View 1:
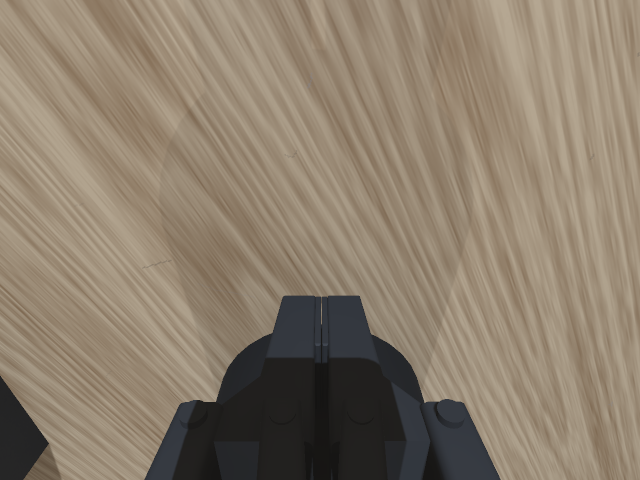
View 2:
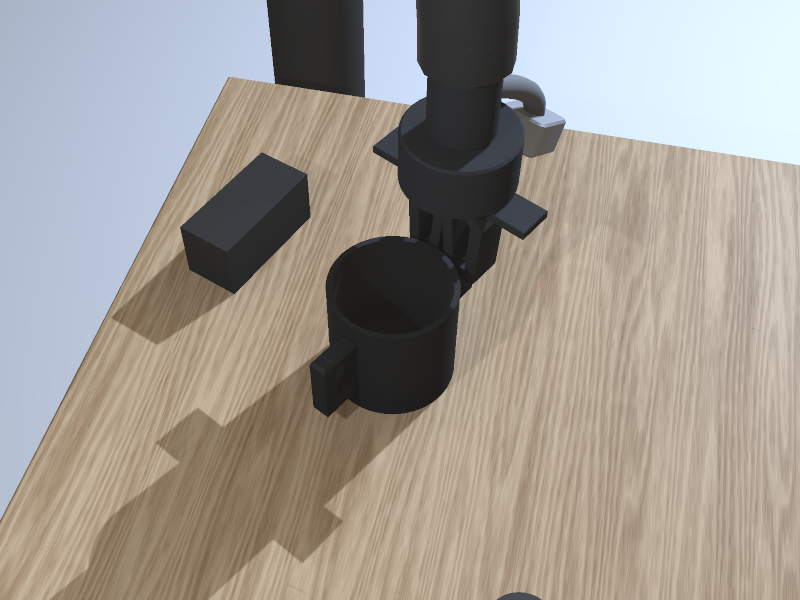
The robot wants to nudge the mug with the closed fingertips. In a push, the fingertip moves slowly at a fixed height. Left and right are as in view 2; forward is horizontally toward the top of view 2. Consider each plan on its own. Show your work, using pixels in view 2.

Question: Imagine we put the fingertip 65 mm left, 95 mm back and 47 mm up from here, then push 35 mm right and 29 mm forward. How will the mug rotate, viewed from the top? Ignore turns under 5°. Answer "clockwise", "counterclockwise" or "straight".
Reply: Center of mass: (386, 337)
Path: (345, 361) to (405, 321)
Looking along the push, its line passes 20 mm right of the center of mass.
Pushing on the right turns it counterclockwise.
Answer: counterclockwise

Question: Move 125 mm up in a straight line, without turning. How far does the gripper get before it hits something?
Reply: Path of the gripper's tip: (450, 288) to (460, 148)
Height above the table: 23 mm to 147 mm
Nothing is in the way.
Answer: All the way

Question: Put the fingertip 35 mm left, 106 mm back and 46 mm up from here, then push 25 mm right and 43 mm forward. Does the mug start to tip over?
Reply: Center of mass: (386, 337)
Path: (397, 379) to (439, 319)
The push is 69 mm up, and the edge of the base is 46 mm past the center of mass.
Tipping takes table friction over about 0.7, and most tables have less.
Answer: No

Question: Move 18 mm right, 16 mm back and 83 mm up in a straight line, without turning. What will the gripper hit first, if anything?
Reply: Path of the gripper's tip: (450, 288) to (487, 219)
Height above the table: 23 mm to 105 mm
Nothing is in the way.
Answer: Nothing

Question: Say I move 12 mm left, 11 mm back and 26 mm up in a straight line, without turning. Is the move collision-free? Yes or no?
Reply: Path of the gripper's tip: (450, 288) to (433, 275)
Height above the table: 23 mm to 49 mm
After 9 mm, a finger hits the mug at (428, 255).
Answer: No
